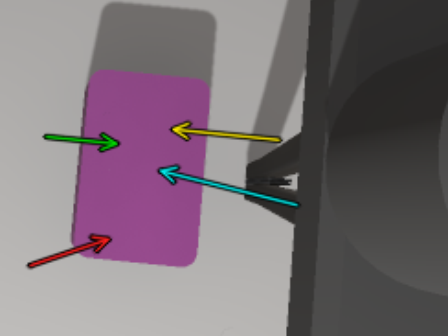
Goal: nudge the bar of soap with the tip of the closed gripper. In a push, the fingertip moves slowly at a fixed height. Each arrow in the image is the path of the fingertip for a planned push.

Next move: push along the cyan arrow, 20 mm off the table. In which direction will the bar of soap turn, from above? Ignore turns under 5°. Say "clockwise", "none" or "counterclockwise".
none
